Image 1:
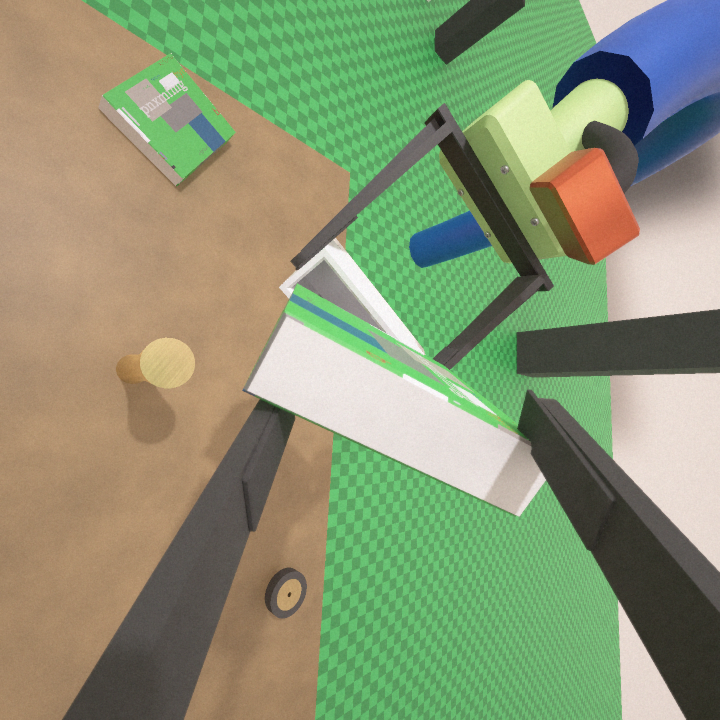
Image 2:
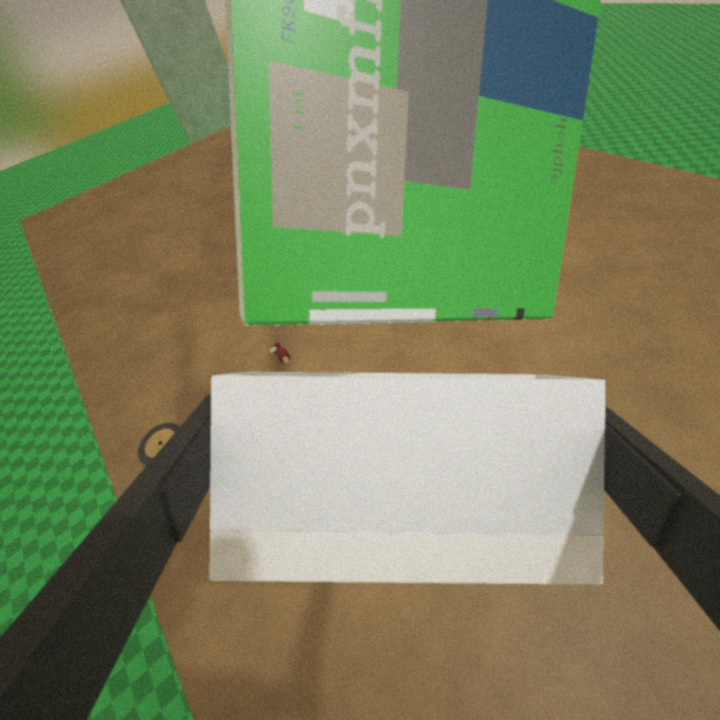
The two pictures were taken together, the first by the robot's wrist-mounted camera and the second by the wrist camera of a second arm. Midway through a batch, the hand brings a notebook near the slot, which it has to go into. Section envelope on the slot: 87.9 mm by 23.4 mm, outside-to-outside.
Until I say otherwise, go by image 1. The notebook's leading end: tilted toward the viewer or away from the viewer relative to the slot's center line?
Away

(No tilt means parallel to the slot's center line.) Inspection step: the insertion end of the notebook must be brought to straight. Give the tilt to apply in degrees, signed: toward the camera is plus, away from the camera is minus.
10°

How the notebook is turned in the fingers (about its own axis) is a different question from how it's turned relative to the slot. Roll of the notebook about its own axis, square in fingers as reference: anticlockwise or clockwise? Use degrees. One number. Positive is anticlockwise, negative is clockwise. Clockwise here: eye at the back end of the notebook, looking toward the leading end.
-28

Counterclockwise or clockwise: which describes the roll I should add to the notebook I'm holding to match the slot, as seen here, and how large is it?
Clockwise, 21°.

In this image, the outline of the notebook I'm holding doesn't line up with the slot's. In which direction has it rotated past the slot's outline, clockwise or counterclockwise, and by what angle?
Counterclockwise, 21°.

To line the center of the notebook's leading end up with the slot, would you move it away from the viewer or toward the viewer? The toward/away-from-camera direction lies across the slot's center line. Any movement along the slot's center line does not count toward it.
Away

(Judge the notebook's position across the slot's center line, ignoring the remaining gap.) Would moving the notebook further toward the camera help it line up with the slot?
No

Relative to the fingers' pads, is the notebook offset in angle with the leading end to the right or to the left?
Left
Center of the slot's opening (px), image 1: (360, 337)
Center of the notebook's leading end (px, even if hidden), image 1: (363, 345)
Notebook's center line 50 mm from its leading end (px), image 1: (382, 375)
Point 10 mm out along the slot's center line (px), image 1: (359, 344)
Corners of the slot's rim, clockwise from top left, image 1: (290, 288), (323, 260), (423, 381), (391, 402)
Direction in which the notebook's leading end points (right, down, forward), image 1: [-0.13, -0.26, 0.96]
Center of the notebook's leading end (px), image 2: (403, 317)
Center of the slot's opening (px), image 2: (401, 375)
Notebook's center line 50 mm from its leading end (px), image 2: (415, 116)
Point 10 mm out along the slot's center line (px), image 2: (401, 340)
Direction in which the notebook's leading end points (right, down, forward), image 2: [-0.03, 0.97, 0.23]
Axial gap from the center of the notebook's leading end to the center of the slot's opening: 1.6 cm
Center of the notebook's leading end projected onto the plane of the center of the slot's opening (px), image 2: (403, 375)
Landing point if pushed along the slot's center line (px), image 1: (364, 333)
